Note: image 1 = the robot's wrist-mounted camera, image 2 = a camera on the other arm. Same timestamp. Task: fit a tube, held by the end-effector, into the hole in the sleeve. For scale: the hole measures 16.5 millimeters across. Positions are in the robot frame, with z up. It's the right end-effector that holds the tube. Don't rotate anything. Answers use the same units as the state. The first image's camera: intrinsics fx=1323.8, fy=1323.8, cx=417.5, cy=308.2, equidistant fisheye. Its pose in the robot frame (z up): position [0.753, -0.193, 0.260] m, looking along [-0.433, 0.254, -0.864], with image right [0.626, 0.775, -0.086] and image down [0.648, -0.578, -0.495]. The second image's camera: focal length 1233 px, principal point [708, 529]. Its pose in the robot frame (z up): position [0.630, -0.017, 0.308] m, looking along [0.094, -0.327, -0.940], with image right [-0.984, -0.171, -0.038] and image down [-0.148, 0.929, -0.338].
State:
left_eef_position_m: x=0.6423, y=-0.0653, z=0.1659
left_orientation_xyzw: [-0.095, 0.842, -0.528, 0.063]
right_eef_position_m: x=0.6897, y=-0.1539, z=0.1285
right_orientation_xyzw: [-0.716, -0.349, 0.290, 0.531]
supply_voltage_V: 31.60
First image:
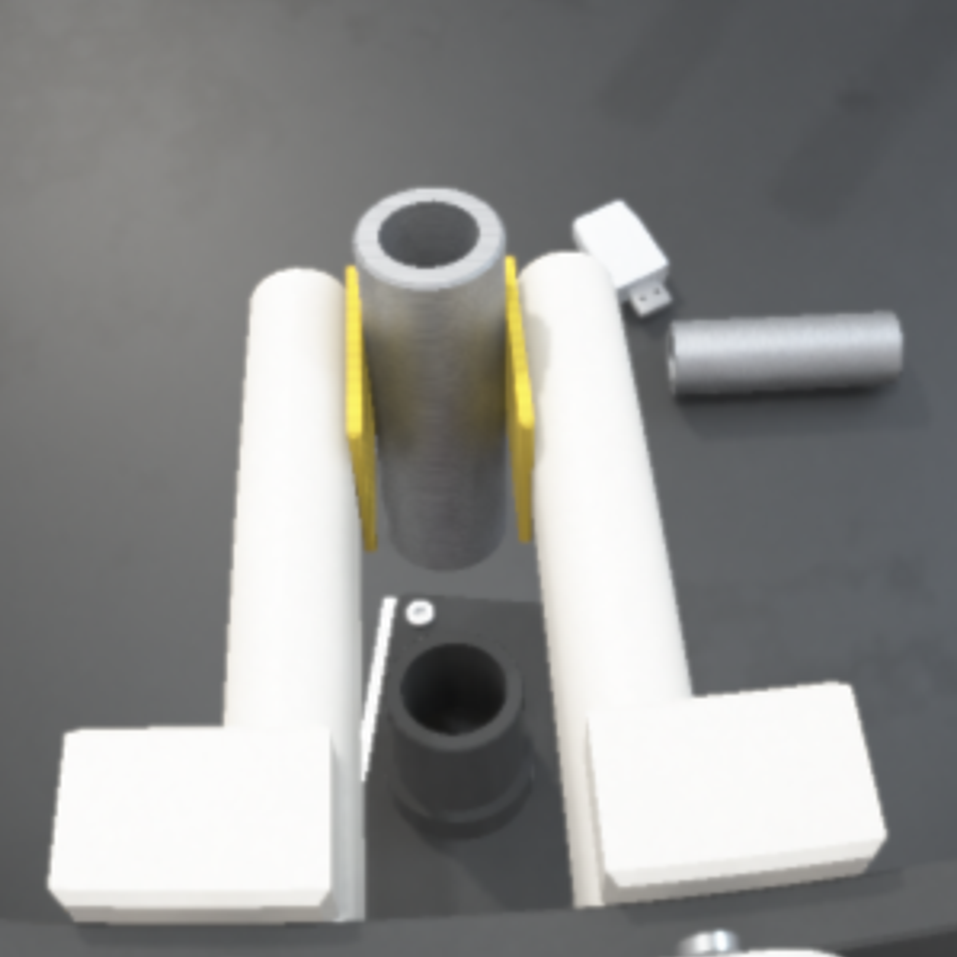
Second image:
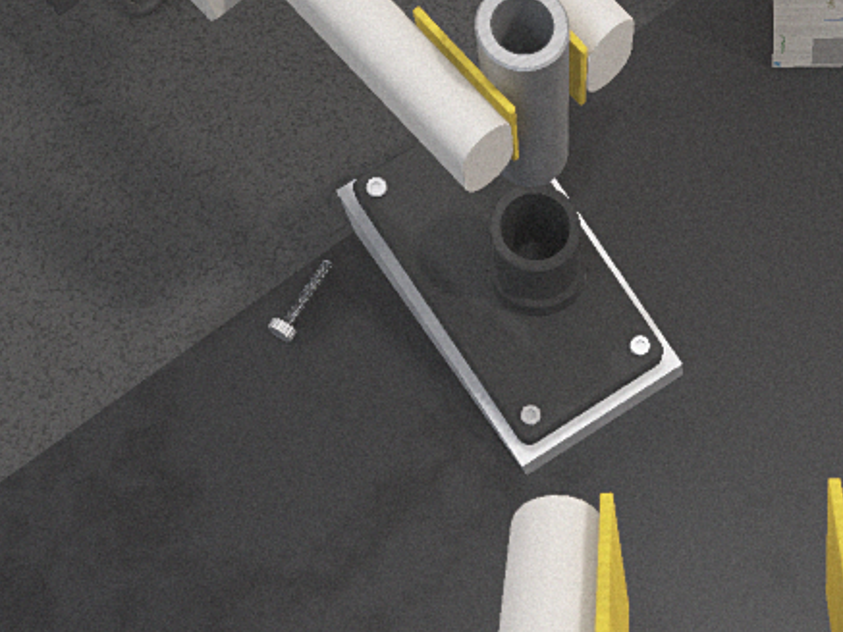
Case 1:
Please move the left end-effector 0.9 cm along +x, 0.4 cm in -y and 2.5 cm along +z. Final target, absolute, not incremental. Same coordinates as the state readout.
x=0.6513, y=-0.0693, z=0.1909

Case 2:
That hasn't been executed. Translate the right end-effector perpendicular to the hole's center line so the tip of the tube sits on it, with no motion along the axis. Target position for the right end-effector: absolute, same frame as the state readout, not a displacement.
x=0.6895, y=-0.1542, z=0.1285

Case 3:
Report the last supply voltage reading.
31.60 V
